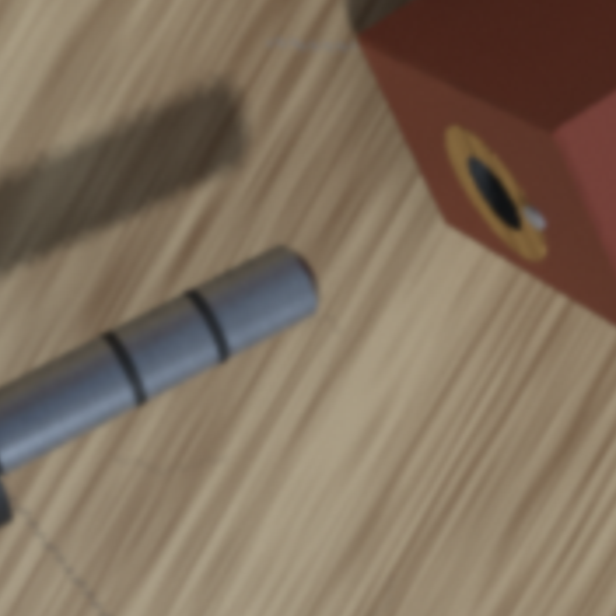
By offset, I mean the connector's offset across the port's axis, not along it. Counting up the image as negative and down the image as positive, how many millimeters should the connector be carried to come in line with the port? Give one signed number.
+2.6 mm

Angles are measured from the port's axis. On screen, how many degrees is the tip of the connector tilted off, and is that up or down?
5°, down

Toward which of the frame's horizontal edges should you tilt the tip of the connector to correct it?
Toward the top edge

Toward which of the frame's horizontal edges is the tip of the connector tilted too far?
Toward the bottom edge

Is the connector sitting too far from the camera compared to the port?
Yes

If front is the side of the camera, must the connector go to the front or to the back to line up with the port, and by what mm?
To the front, 4.0 mm.

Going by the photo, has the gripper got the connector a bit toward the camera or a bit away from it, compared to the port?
A bit away from the camera, 4.0 mm.

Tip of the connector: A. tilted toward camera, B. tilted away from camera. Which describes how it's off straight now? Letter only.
B
